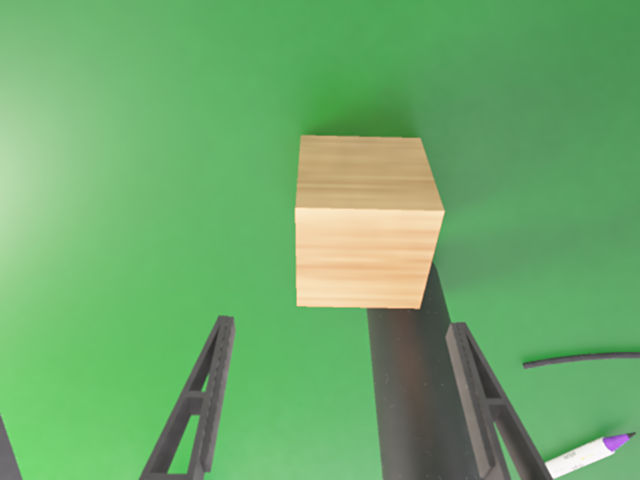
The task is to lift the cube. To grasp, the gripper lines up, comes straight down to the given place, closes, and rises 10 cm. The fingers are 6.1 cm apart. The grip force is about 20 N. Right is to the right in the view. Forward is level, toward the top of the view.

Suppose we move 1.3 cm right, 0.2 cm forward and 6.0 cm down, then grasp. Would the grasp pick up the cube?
Yes

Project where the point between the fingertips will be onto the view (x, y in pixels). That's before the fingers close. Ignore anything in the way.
[371, 196]

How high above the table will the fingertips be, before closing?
1.1 cm
